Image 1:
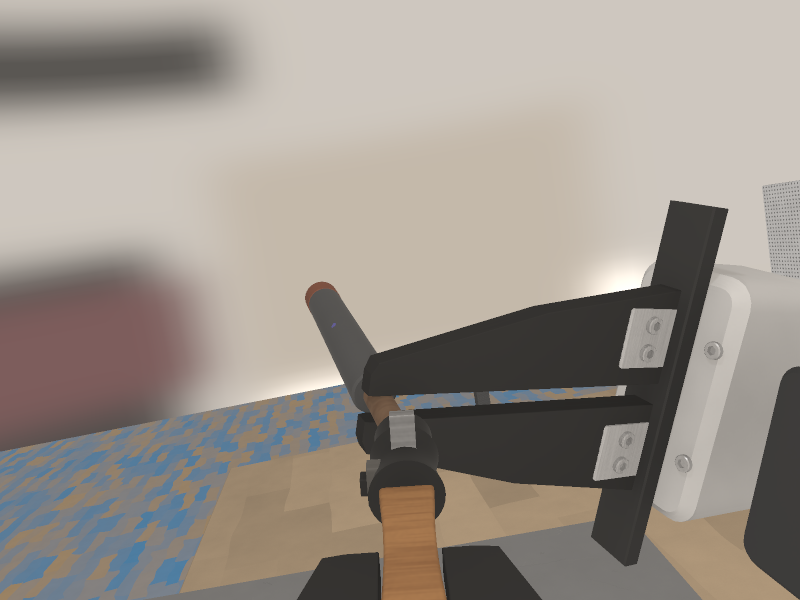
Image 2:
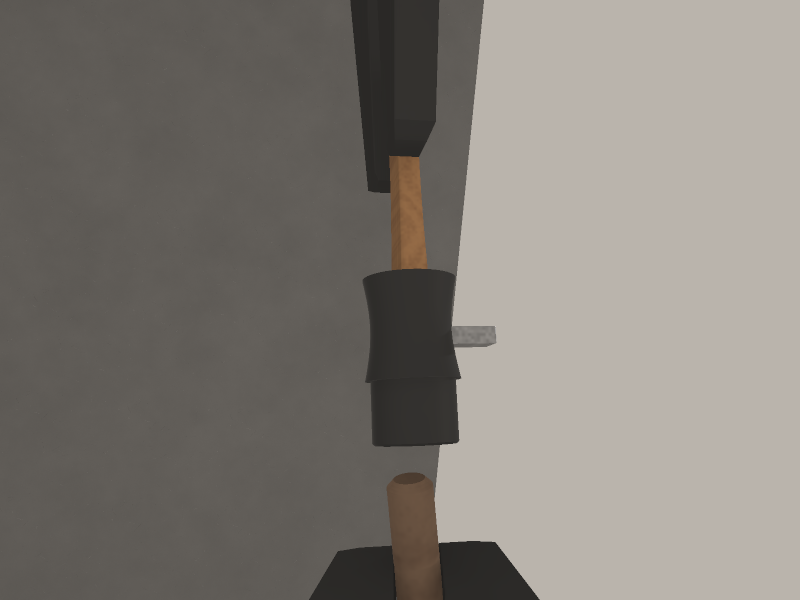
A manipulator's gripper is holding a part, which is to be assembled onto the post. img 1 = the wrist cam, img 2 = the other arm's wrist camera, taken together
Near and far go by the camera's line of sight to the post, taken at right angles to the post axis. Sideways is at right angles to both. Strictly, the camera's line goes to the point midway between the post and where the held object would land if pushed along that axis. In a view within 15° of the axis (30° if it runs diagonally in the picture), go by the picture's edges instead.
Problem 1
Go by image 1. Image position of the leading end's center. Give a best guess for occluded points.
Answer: (403, 438)
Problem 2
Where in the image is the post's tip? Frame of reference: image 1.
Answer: (397, 433)
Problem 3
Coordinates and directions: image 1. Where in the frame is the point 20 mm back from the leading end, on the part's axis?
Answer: (406, 488)
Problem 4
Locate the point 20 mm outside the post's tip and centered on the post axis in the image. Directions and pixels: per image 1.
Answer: (427, 486)
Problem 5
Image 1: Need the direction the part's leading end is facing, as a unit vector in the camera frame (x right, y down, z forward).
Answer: [-0.02, -0.21, 0.98]
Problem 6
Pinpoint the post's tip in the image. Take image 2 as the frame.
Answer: (409, 478)
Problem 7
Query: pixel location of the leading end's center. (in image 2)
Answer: (415, 444)
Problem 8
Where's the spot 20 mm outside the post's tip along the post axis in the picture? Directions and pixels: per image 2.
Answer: (395, 331)
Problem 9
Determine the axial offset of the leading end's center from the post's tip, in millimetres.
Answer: 4.4
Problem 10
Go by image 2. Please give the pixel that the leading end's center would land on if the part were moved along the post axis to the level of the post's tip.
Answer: (418, 476)
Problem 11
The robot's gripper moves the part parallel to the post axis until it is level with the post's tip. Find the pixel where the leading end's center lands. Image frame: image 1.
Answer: (397, 428)
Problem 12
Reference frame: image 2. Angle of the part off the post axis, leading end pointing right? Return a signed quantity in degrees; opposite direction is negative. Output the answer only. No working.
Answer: -3
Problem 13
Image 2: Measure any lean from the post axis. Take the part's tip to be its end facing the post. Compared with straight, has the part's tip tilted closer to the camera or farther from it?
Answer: Closer to the camera.
